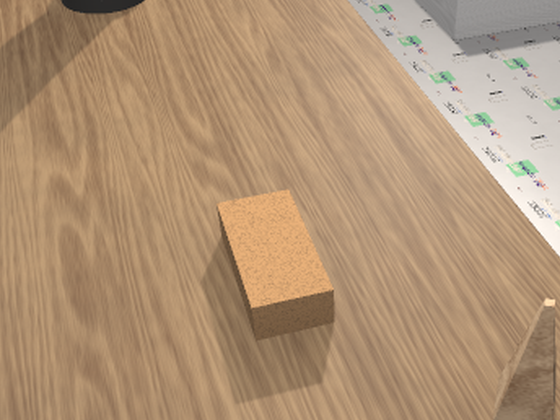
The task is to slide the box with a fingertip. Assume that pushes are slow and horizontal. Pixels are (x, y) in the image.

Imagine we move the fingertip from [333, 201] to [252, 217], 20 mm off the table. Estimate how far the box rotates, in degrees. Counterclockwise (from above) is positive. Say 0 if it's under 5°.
31
